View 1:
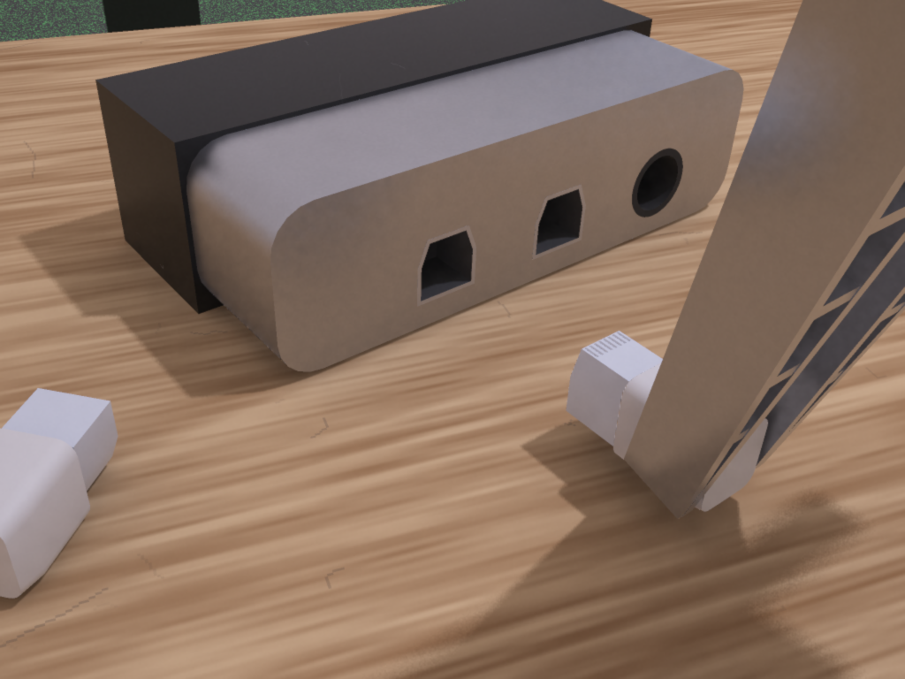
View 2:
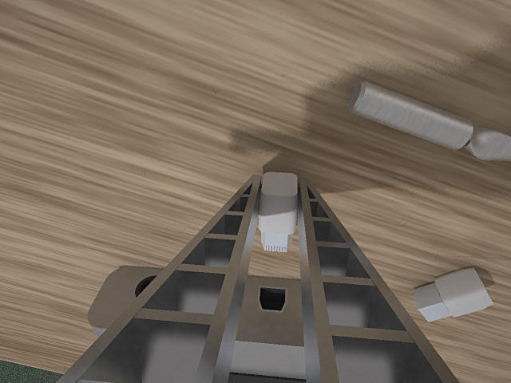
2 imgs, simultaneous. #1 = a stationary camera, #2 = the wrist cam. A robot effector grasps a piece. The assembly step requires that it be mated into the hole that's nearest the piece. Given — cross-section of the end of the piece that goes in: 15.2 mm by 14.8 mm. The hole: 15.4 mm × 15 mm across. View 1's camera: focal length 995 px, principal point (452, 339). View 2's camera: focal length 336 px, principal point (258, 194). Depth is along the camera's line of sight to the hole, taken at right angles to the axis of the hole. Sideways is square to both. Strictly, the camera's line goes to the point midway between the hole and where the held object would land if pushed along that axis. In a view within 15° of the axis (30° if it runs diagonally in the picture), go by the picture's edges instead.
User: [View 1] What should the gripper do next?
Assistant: It's lined up and straight, so slide it straight in.
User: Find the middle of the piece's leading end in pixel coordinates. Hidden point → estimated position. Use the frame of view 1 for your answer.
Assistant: (595, 368)
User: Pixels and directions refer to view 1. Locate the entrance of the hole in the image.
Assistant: (447, 264)
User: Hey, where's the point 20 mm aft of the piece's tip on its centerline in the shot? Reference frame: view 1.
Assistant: (669, 419)
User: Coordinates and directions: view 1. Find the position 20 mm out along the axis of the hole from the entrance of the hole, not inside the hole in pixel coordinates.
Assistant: (502, 302)
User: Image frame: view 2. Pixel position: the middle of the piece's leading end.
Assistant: (276, 240)
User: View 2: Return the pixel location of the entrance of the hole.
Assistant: (272, 298)
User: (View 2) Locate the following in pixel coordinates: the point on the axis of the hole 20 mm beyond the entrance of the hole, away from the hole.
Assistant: (273, 277)
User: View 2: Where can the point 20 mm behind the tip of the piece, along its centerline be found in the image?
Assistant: (278, 210)
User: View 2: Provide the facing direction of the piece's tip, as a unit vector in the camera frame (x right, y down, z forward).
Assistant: [-0.01, 0.79, 0.62]
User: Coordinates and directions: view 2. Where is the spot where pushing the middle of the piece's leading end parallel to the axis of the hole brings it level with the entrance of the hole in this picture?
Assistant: (272, 298)
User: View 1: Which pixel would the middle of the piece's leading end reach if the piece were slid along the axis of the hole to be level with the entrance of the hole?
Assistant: (447, 264)
